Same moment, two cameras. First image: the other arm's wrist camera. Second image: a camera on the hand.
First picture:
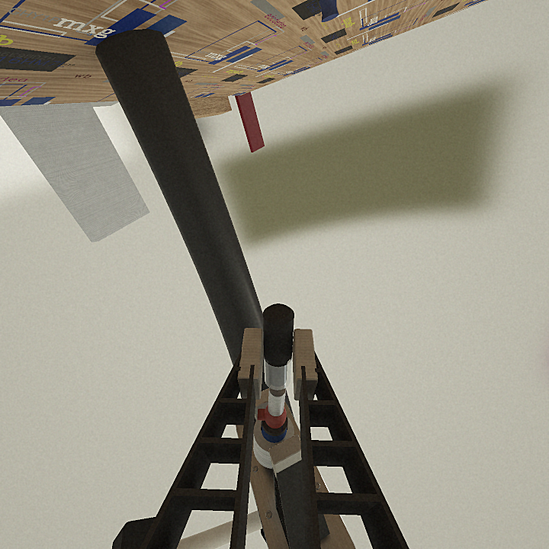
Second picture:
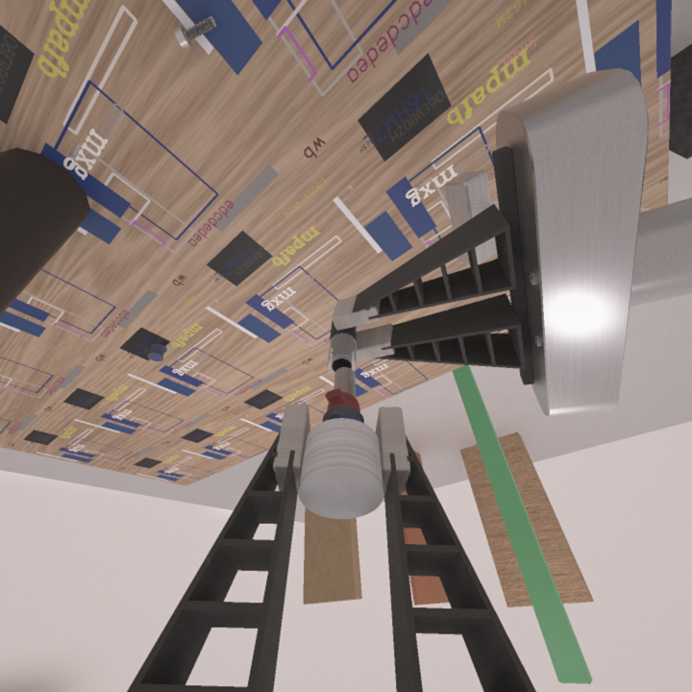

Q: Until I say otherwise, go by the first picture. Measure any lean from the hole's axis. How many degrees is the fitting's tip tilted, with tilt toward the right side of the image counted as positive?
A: 3°

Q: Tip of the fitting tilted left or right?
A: Right

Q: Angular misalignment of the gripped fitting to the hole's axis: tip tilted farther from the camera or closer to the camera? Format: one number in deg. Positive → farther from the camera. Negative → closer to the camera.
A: 1

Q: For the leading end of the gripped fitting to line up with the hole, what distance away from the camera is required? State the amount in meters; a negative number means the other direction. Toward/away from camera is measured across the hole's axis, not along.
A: 0.0019
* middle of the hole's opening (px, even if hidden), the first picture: (277, 378)
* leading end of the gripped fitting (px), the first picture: (277, 389)
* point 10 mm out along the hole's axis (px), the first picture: (277, 389)
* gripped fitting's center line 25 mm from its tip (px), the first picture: (275, 413)
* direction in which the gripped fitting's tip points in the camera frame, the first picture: [0.05, -0.87, -0.49]
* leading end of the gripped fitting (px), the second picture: (344, 375)
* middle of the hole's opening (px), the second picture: (341, 366)
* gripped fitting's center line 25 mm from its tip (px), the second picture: (343, 409)
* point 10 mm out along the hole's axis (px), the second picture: (341, 379)
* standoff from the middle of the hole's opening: 0.0077 m
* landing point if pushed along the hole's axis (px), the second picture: (345, 365)
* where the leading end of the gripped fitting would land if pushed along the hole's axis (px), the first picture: (277, 381)
